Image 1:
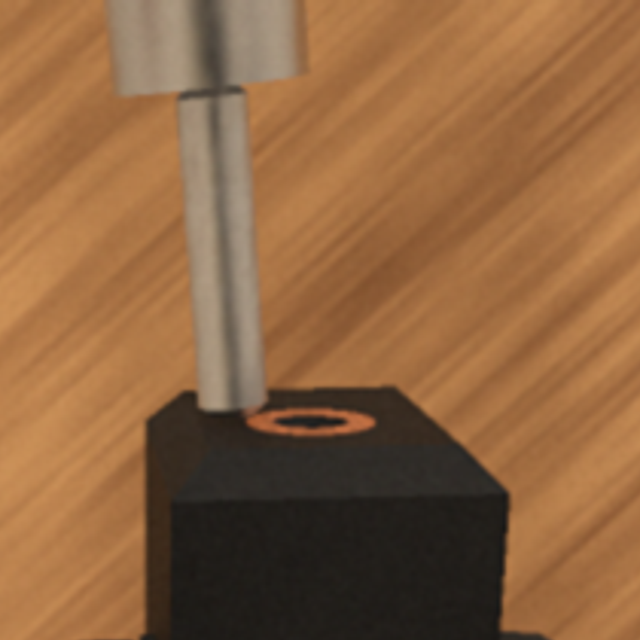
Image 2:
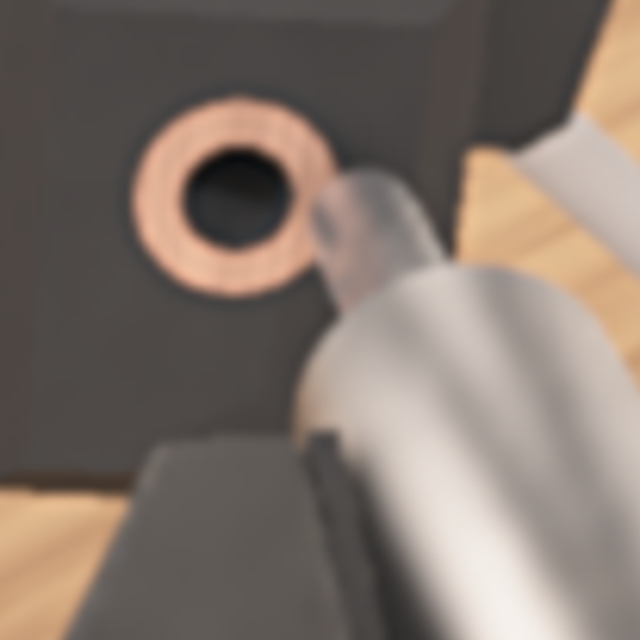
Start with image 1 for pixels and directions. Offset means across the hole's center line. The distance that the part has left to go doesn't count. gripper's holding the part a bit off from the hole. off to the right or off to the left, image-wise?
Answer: to the left

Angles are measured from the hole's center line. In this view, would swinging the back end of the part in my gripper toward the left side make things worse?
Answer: Yes

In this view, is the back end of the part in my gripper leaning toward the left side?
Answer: Yes

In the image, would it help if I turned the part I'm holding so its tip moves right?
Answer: No
